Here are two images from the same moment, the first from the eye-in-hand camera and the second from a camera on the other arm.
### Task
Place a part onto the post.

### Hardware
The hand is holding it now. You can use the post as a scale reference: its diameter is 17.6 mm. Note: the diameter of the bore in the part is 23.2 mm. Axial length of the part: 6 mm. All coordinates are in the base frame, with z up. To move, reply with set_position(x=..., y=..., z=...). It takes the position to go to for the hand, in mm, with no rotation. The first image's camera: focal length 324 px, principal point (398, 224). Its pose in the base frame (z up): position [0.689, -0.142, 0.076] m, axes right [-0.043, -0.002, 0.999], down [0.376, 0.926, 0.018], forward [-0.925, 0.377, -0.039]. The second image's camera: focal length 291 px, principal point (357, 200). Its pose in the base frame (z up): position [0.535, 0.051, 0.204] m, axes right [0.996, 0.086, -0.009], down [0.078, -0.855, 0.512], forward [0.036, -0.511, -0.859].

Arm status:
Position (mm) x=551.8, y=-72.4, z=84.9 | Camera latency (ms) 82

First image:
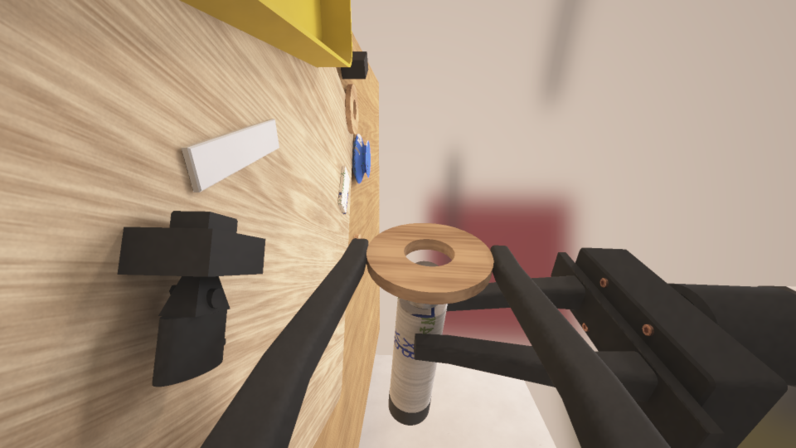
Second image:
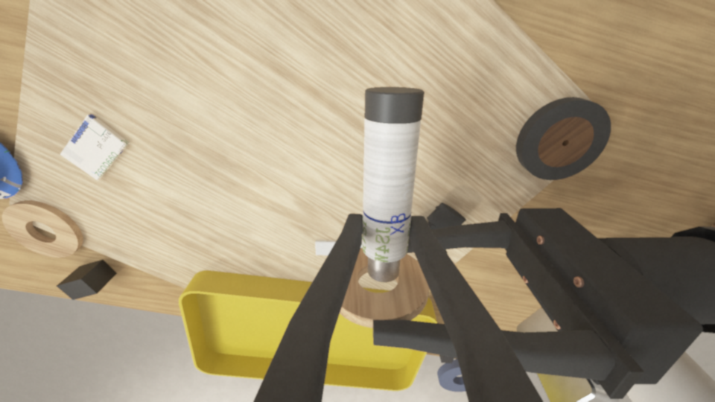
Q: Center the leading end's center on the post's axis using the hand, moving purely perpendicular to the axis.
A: set_position(x=554.7, y=-72.2, z=84.1)
